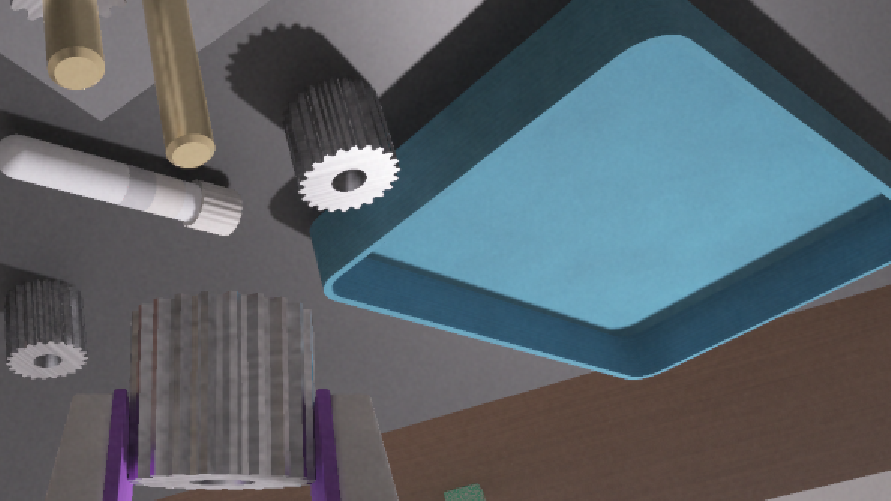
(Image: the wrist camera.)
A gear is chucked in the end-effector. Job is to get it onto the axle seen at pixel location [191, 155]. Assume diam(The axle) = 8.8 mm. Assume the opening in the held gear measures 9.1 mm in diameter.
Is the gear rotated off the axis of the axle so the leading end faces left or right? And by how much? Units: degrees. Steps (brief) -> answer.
Leading end at (222, 317)
20 mm back along its center line: (222, 459)
If it were straight, that would be at (245, 449)
The difference has a component of 24.9 px left
At about 7.52 px/mm, that's 24.9 / 7.52 = 3.3 mm
Its tail end leans asin(3.3 / 20) = 9° that way, so its leading end points right
Answer: right, 9 deg
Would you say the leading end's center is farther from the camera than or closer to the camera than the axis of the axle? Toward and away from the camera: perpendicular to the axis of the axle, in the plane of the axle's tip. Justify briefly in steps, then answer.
Leading end at (222, 317), axle at (191, 155)
Gap along the axis ≈ 40.6 mm
Pushed straight on, it lands at (184, 103)
Its miss has a component of 52.7 px closer to the camera
Scale that way ≈ 4.03 px/mm
Offset = 52.7 / 4.03 = 13.1 mm
Answer: closer
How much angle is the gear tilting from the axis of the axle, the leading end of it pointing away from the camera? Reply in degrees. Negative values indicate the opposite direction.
-14
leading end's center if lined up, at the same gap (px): (226, 358)
